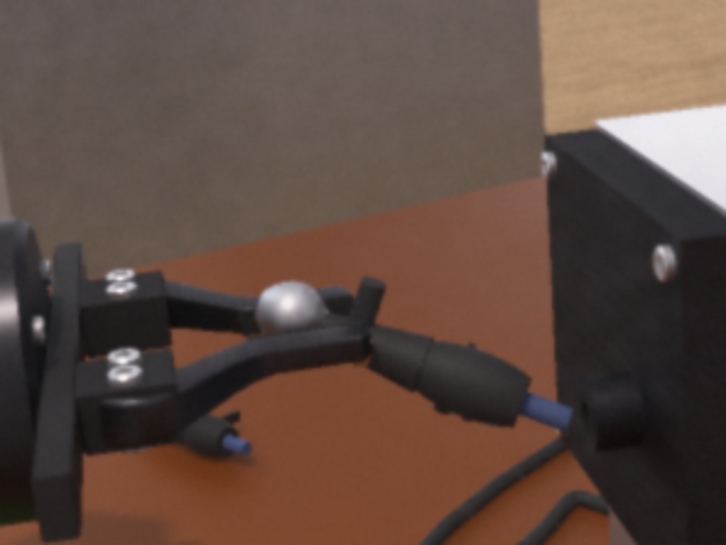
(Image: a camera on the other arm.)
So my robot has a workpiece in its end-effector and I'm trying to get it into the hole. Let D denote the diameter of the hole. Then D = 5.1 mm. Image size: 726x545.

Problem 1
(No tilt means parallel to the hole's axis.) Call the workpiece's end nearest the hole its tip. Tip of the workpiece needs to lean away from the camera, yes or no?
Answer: Yes
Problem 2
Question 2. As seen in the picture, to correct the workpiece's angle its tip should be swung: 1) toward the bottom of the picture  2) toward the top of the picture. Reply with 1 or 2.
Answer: 2
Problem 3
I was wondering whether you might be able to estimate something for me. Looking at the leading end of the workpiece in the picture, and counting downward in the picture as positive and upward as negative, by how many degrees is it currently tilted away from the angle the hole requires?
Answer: +29°
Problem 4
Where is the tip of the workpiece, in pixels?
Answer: [569, 420]
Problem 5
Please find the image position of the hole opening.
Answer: [585, 415]
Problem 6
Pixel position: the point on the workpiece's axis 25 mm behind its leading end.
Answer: [441, 372]
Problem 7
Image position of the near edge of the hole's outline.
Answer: [588, 415]
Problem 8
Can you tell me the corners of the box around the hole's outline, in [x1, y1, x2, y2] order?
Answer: [581, 401, 589, 429]
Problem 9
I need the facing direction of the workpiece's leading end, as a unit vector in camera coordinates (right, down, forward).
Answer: [0.92, 0.34, -0.18]
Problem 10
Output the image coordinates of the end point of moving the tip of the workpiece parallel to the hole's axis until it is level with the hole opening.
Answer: [587, 418]
